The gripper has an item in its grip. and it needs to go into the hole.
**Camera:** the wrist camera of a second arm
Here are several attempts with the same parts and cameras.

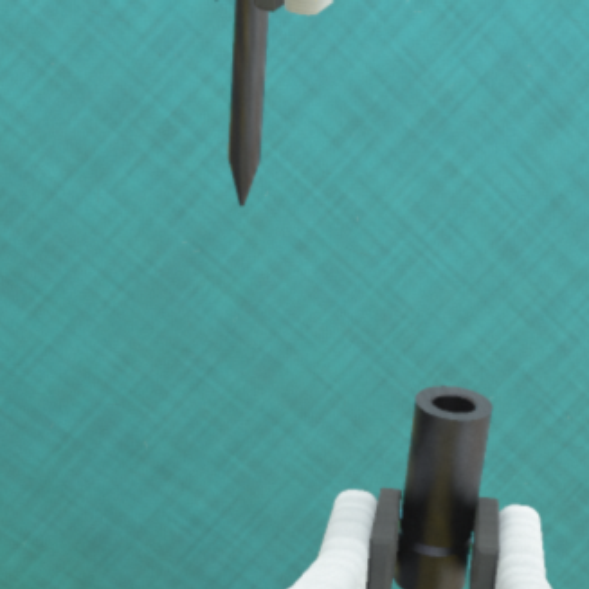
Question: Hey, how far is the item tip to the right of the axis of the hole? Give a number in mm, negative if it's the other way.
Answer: -25.0
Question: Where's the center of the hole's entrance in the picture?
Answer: (454, 402)
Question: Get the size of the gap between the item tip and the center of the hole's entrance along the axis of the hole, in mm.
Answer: 13.8 mm

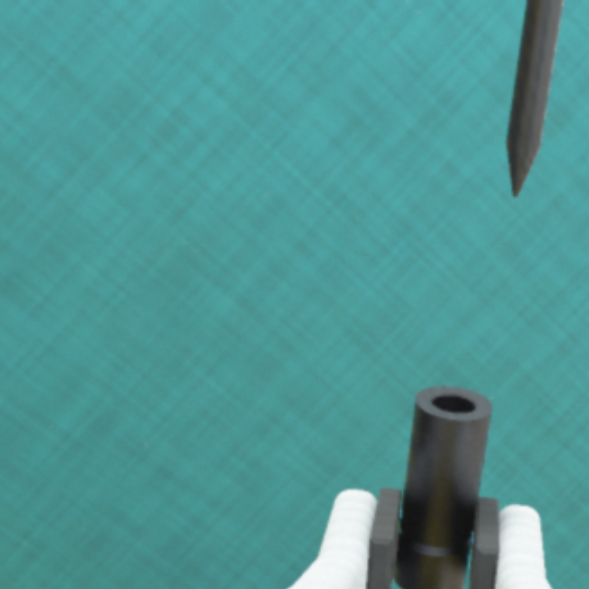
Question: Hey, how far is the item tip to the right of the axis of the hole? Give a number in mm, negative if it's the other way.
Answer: 3.2
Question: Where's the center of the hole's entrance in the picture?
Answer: (454, 402)
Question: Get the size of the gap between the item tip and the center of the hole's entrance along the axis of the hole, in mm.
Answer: 23.0 mm

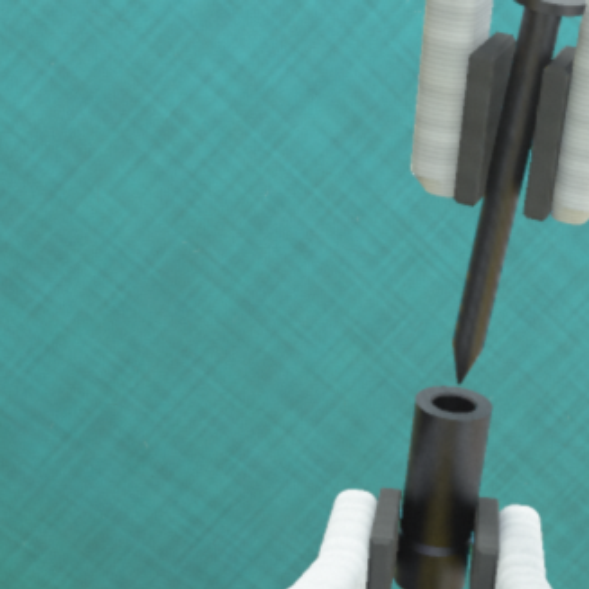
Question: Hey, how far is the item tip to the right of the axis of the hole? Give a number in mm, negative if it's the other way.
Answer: 0.2
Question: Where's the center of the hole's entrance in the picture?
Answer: (454, 402)
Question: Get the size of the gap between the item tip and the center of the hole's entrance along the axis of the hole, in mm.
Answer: 1.3 mm

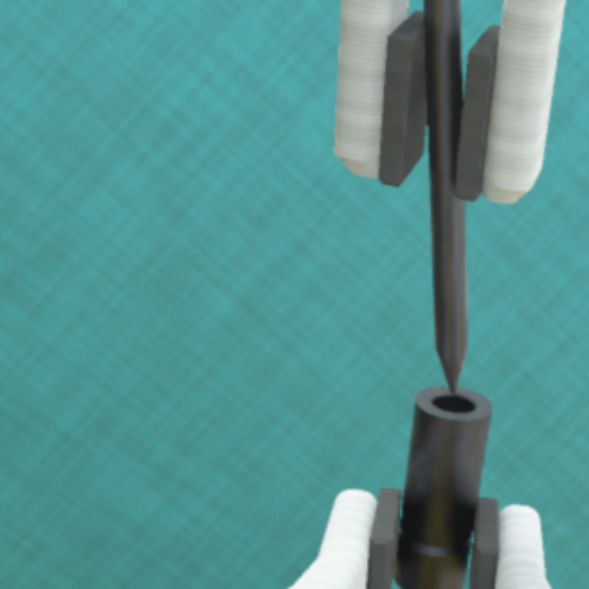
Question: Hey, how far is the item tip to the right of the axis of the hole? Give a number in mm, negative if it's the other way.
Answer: -0.3
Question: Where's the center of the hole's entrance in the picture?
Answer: (454, 402)
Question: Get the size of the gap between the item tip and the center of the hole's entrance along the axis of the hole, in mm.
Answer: 1.8 mm

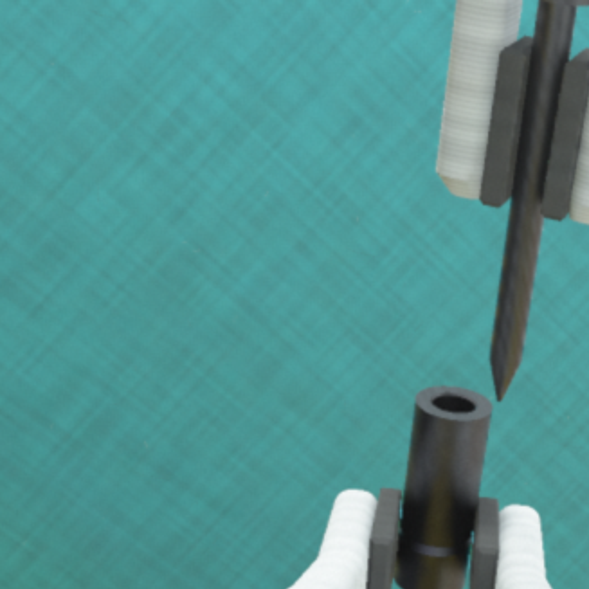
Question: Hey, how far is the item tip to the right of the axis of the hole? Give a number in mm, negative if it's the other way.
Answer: 4.8
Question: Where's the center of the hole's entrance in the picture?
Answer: (454, 402)
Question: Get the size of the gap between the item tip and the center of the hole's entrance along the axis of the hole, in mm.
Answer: 1.6 mm

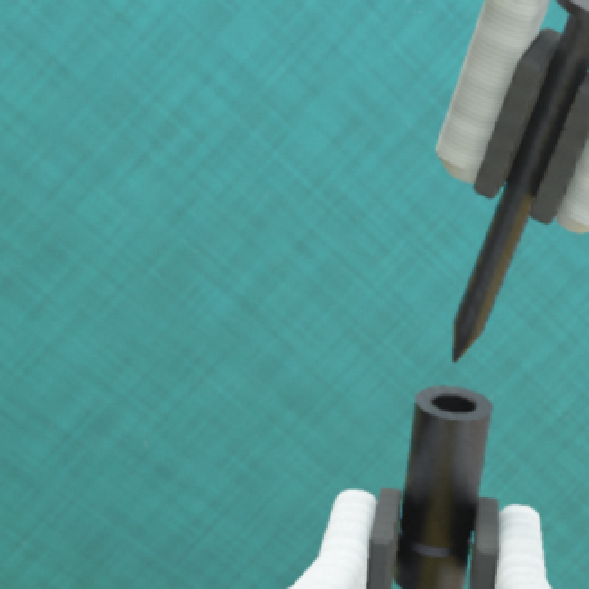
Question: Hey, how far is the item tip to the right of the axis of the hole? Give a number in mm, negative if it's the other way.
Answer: -0.6
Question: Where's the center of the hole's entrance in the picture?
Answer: (454, 402)
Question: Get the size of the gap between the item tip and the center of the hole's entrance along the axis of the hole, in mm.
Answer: 2.7 mm

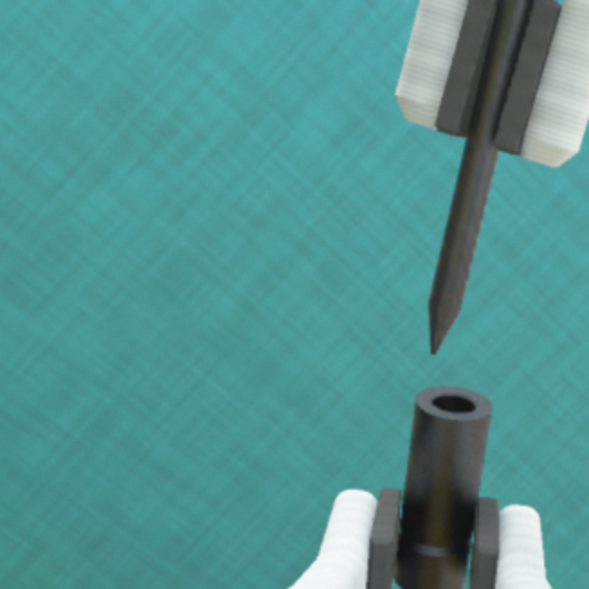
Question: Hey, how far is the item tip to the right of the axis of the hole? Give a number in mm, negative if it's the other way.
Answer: -2.9
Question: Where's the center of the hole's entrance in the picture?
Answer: (454, 402)
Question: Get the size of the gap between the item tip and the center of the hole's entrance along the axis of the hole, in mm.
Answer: 5.3 mm
